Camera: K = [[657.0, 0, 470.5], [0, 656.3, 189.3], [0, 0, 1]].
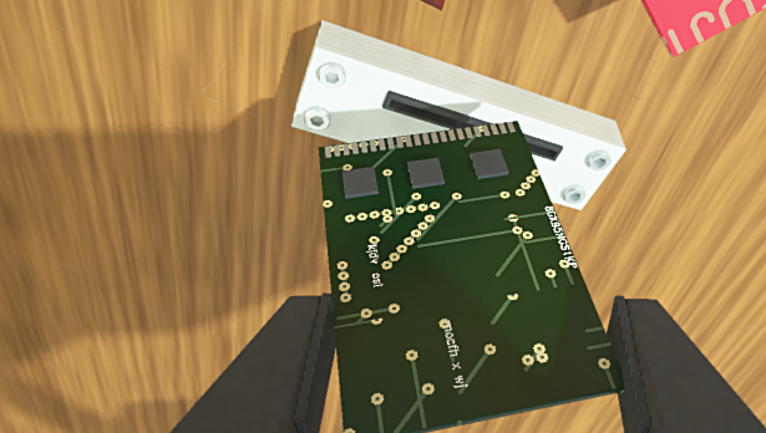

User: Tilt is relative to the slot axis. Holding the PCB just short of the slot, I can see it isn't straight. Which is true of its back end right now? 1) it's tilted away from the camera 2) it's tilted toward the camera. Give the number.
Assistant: 1
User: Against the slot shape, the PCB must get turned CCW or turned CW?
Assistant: CW
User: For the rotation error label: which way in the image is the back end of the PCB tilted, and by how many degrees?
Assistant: Right, 9°
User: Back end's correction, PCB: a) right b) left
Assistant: b
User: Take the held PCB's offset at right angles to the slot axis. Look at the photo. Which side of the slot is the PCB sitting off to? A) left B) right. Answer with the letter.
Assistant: A
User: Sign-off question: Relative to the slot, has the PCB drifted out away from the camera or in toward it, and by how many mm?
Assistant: In toward the camera, 11.2 mm
